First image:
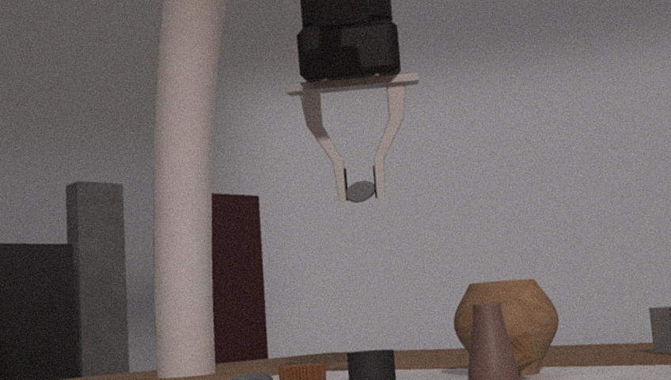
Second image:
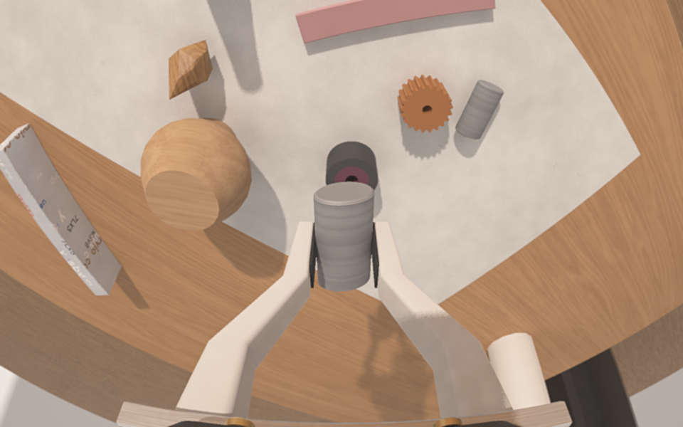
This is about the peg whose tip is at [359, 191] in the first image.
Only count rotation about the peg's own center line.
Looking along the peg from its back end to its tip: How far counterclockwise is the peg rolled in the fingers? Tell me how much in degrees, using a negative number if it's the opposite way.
-14
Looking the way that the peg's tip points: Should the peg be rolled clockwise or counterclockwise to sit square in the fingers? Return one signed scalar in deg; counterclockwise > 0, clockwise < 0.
14
